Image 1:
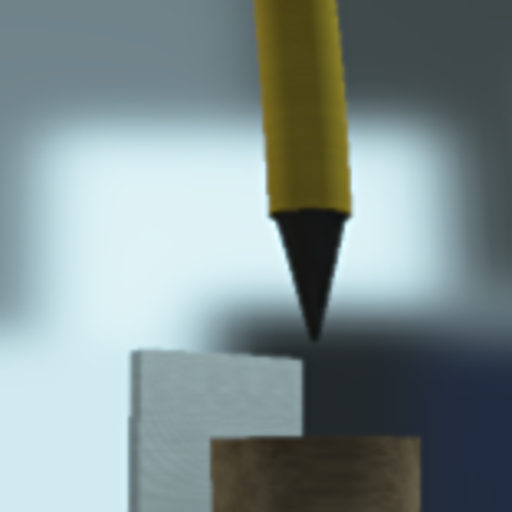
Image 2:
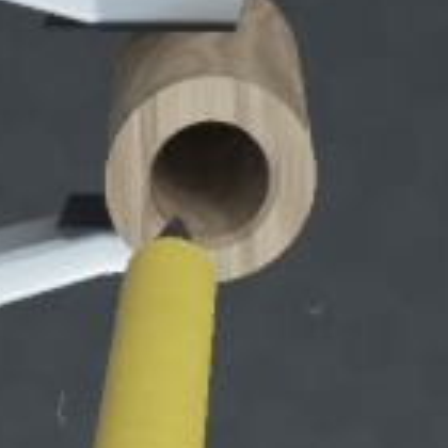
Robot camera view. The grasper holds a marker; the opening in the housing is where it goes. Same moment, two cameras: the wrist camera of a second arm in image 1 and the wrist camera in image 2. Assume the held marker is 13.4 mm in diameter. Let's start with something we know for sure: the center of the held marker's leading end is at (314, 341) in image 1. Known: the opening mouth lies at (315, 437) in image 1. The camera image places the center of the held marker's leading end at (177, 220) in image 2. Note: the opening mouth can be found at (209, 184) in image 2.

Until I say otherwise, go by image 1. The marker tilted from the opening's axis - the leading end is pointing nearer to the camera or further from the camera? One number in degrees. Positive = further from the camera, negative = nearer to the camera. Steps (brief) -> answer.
Leading end at (314, 341)
50 mm back along its center line: (298, 36)
If it were straight, that would be at (291, 42)
The difference has a component of 6.2 px nearer to the camera
At about 2.63 px/mm, that's 6.2 / 2.63 = 2.4 mm
Its rear end leans asin(2.4 / 50) = 3° that way, so its leading end points further from the camera
=> 3
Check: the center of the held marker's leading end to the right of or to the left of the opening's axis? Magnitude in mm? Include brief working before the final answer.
Leading end at (314, 341), opening at (315, 437)
Gap along the axis ≈ 14.6 mm
Pushed straight in, it lands at (316, 437)
Its miss has a component of 1.5 px to the right
Scale that way ≈ 6.32 px/mm
Offset = 1.5 / 6.32 = 0.2 mm
=> right, 0.2 mm
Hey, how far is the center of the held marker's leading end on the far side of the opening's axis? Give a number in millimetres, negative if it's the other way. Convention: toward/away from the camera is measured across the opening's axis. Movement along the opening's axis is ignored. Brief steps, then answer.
Image 1: leading end at (314, 341), opening at (315, 437)
Image 2: leading end at (177, 220), opening at (209, 184)
Let g be the gap along the axis, d the offset away from image 1's camera, and s the offset to the right in image 1
s ≈ 0.2 mm
In image 1 it looks 14.7 mm out along the axis: 1.0 g - 0.01 d = 14.7
In image 2 it looks -5.1 mm across the axis (right is positive): 0.97 d - 0.25 s = -5.1
Solving: g = 14.6 mm, d = -5.2 mm
=> -5.2
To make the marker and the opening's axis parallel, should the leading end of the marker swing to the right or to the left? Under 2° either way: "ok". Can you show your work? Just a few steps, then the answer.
Leading end at (314, 341)
50 mm back along its center line: (298, 36)
If it were straight, that would be at (291, 42)
The difference has a component of 6.7 px to the right
At about 6.12 px/mm, that's 6.7 / 6.12 = 1.1 mm
Its rear end leans asin(1.1 / 50) = 1° that way, so its leading end points to the left
=> ok
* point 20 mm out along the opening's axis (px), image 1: (311, 312)
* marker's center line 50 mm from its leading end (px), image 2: (155, 394)
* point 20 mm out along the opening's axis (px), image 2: (211, 240)
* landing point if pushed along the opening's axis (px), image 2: (177, 180)
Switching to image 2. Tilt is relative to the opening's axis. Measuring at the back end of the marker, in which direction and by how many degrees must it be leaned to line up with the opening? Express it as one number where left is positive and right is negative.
-3°
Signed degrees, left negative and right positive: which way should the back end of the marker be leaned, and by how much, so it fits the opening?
+3°
